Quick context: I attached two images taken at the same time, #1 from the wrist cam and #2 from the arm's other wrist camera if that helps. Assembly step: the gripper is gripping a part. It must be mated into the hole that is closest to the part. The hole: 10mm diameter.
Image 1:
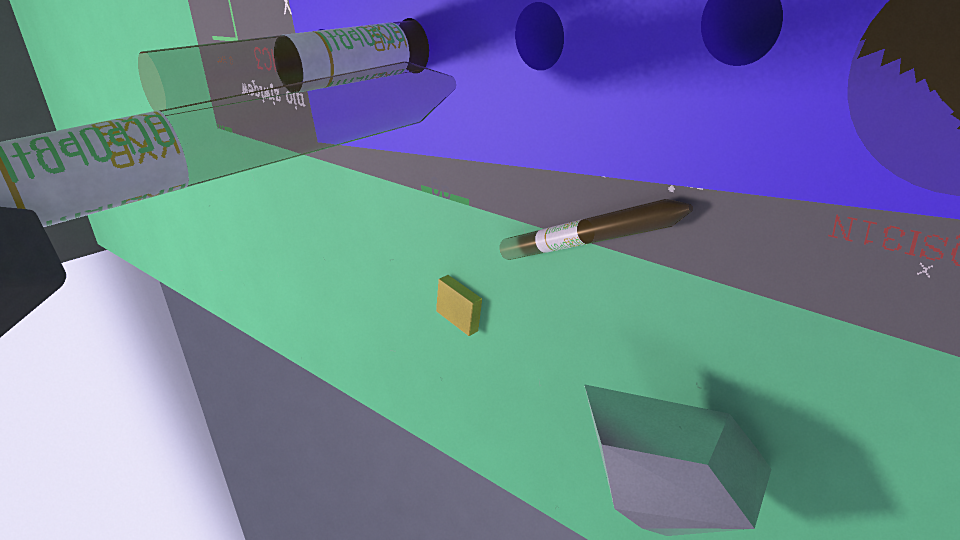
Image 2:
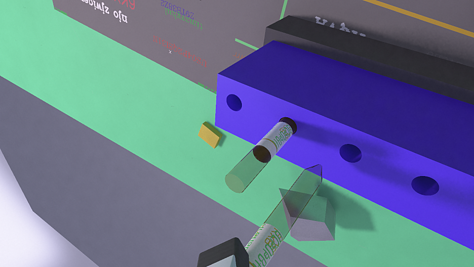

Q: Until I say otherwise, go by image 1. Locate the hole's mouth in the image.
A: (538, 36)
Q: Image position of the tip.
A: (451, 83)
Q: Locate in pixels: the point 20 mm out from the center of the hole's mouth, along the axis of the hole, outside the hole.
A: (441, 52)
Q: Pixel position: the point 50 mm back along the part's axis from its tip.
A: (109, 164)
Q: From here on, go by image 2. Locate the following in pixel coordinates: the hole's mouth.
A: (350, 153)
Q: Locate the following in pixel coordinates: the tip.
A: (319, 166)
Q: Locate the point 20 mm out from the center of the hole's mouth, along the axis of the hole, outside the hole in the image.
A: (336, 179)
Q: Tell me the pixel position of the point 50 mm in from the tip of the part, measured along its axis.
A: (262, 247)
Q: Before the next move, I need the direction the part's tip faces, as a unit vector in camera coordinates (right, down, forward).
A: [0.57, -0.49, 0.65]
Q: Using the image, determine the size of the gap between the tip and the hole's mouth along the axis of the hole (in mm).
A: 11 mm
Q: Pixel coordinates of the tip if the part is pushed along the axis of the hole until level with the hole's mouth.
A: (328, 153)
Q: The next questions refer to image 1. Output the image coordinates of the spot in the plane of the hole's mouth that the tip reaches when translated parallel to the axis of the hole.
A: (499, 73)
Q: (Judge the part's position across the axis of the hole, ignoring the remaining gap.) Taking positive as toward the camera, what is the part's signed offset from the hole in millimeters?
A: -10 mm
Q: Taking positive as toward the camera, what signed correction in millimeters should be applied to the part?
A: +10 mm
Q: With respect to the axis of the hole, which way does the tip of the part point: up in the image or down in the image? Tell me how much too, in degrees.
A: up, 1 deg
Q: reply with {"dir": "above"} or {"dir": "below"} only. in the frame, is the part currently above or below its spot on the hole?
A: {"dir": "below"}
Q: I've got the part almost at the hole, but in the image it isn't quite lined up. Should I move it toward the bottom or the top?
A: top
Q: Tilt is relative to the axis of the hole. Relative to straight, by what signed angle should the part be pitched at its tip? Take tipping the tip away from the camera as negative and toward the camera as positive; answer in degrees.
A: -2°
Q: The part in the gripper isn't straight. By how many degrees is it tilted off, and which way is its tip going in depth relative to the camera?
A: 2°, tip toward the camera
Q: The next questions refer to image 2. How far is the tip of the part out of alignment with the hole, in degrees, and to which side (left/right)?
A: 2 degrees, right
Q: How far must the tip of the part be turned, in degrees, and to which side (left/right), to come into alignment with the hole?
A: 2 degrees, left
